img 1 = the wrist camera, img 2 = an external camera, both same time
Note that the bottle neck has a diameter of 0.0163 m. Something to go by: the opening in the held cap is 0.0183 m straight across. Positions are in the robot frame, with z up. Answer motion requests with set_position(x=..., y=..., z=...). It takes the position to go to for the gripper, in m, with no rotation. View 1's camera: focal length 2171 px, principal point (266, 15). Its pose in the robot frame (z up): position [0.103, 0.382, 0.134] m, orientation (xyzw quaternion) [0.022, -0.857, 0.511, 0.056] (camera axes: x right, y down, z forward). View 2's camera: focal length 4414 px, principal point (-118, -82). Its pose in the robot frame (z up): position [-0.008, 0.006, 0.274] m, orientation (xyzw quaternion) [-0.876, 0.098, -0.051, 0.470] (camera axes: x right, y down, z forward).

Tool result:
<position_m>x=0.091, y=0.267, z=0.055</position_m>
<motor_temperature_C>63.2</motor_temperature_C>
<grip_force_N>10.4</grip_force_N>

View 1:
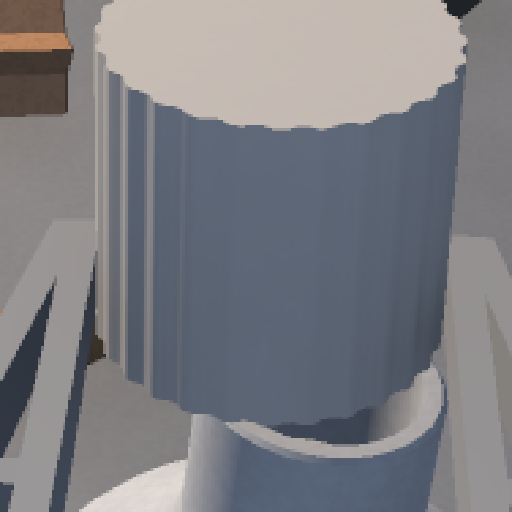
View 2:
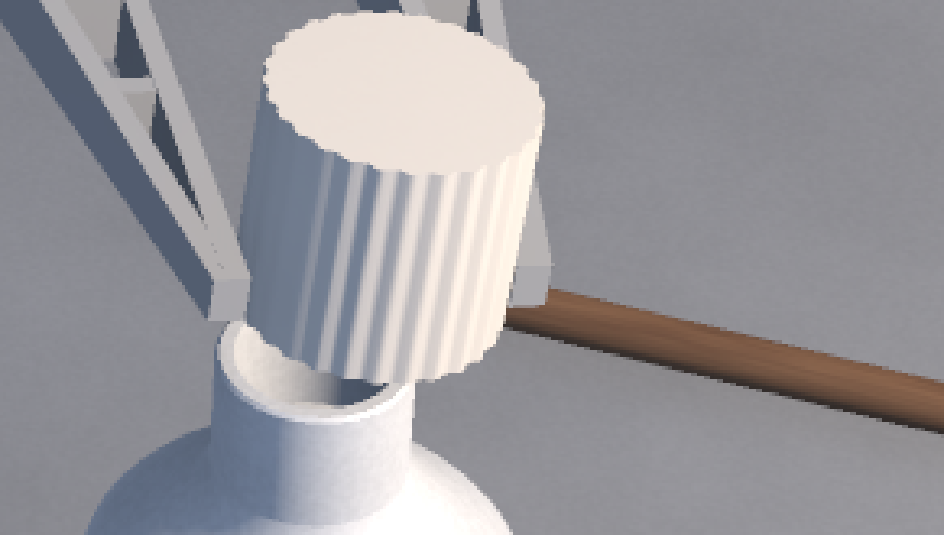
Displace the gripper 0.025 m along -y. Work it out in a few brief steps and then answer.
Now at x=0.091, y=0.267, z=0.055
Move by x=0.000, y=-0.025, z=0.000
x: 0.091 + 0.000 = 0.091
y: 0.267 - 0.025 = 0.242
z: 0.055 + 0.000 = 0.055
Answer: set_position(x=0.091, y=0.242, z=0.055)
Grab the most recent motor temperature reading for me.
63.2 C
